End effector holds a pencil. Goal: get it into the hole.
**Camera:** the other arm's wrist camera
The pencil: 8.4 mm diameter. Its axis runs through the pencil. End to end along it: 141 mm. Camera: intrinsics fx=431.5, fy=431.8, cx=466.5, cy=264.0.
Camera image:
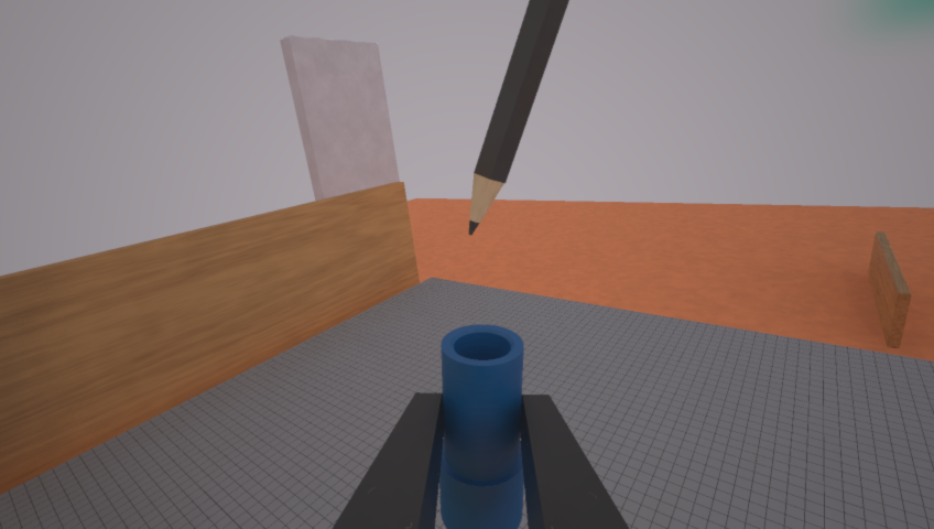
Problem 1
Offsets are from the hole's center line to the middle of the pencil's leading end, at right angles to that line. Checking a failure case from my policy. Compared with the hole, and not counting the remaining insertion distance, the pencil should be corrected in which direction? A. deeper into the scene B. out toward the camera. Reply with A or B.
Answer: B
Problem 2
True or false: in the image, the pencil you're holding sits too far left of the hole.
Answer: True
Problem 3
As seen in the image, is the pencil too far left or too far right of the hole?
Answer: Too far left
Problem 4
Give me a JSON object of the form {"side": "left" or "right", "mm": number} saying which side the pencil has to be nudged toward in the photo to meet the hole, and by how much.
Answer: {"side": "right", "mm": 3}
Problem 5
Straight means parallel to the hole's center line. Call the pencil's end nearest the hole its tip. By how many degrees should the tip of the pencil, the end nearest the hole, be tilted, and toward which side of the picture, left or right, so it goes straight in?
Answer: 18.3° to the right
